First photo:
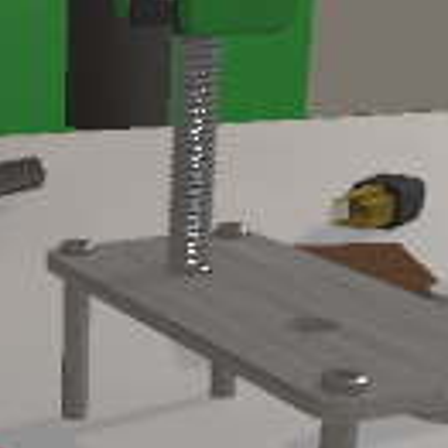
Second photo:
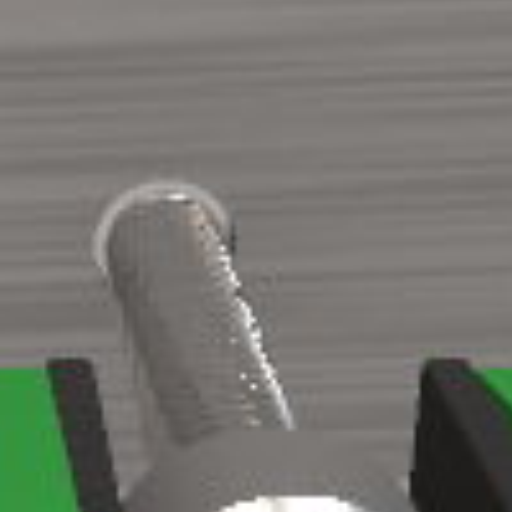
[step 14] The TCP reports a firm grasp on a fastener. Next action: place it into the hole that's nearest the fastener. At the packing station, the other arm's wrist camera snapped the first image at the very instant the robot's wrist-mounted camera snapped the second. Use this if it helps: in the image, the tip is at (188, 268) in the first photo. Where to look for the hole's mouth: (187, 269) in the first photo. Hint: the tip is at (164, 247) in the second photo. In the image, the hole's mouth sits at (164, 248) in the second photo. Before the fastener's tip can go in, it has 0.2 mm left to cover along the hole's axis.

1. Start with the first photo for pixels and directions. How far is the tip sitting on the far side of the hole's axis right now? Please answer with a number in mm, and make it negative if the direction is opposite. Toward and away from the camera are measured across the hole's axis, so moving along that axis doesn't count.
+0.1
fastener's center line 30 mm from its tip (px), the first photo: (196, 89)
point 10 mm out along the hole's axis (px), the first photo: (189, 212)
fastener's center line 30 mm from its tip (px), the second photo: (221, 441)
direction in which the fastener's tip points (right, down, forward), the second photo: [0.01, -0.38, 0.92]
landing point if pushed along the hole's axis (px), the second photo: (163, 246)
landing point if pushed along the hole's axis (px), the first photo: (187, 269)
